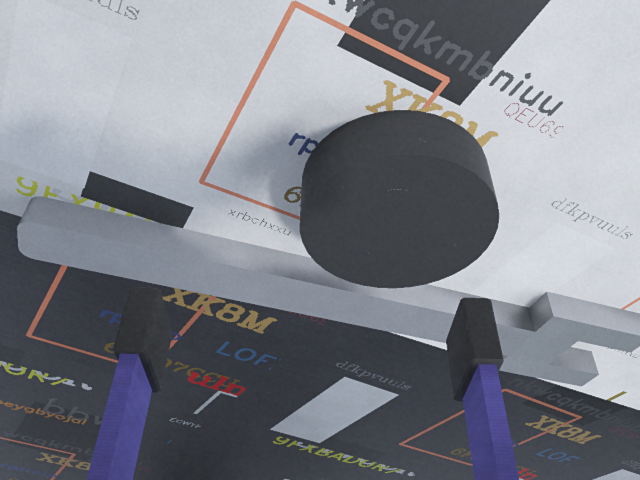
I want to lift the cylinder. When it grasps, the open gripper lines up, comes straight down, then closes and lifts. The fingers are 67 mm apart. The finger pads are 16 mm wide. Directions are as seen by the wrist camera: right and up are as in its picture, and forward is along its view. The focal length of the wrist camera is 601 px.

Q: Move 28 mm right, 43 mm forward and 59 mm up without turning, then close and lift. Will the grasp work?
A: No

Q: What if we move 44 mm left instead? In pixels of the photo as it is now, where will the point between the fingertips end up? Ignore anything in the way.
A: (125, 315)

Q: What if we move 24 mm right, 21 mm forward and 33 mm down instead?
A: (402, 427)

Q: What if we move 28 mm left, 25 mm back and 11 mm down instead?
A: (161, 389)

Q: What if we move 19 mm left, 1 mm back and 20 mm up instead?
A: (226, 228)
